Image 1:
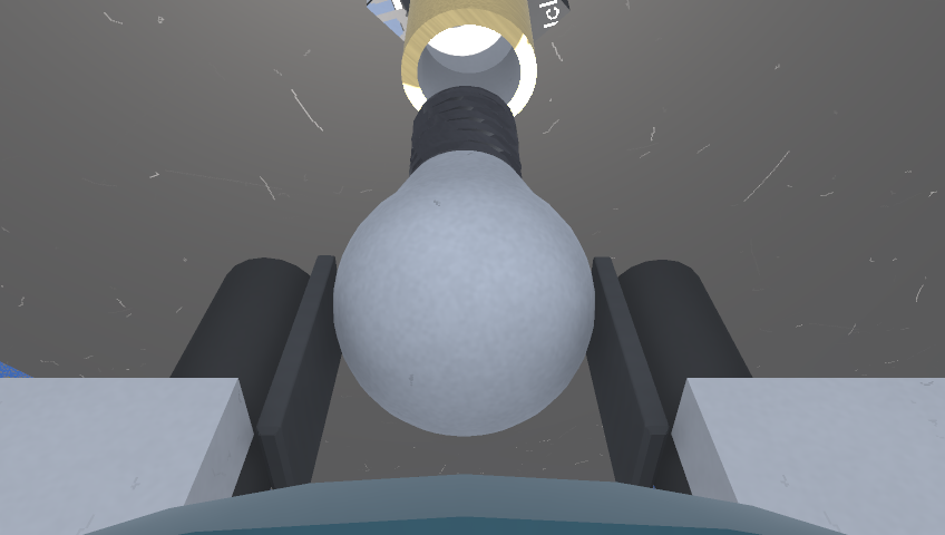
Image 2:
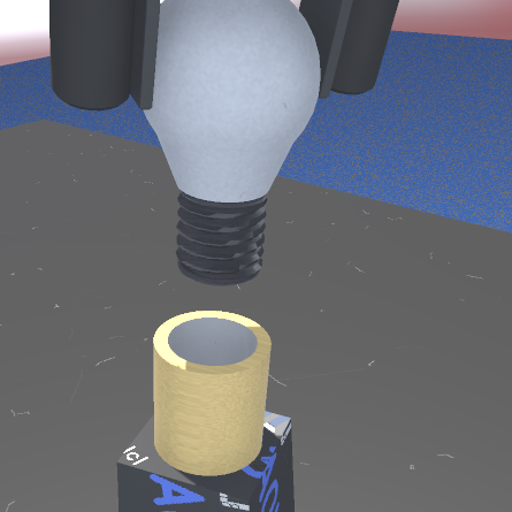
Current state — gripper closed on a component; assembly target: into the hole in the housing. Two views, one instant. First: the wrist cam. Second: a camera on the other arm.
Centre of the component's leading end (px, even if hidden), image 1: (465, 129)
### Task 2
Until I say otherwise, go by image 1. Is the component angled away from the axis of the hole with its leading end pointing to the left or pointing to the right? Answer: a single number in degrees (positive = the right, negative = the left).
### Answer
0
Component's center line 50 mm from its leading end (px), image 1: (464, 401)
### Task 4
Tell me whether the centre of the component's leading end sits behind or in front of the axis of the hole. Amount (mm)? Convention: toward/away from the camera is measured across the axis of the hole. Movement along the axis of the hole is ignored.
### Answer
0.0 mm
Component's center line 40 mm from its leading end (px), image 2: (229, 53)
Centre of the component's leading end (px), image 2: (219, 267)
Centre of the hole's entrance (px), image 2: (212, 340)
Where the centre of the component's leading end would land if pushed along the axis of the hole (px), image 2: (215, 340)
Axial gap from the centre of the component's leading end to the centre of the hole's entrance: 16.9 mm
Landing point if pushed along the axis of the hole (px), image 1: (465, 75)
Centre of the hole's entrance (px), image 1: (469, 75)
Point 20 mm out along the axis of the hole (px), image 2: (216, 253)
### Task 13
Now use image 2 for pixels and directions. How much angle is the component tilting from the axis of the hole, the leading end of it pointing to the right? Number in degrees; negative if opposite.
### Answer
0
